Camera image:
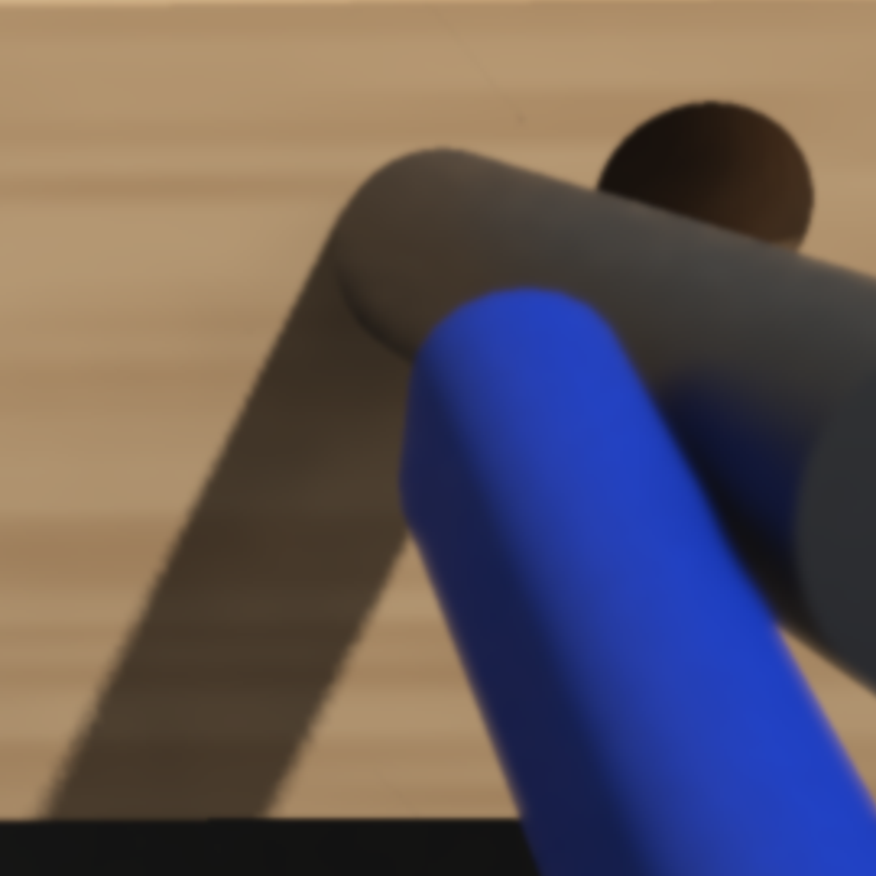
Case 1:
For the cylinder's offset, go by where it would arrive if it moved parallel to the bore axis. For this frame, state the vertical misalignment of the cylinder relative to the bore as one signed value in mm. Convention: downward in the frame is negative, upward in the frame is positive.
-2.6 mm

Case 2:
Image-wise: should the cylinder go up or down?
Up

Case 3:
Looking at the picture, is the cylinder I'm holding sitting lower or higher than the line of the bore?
lower

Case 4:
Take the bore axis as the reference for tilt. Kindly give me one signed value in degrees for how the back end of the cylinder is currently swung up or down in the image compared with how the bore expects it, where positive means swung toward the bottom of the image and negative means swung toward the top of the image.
-14°

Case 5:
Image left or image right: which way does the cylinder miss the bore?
Image left

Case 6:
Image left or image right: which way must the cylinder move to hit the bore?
Image right
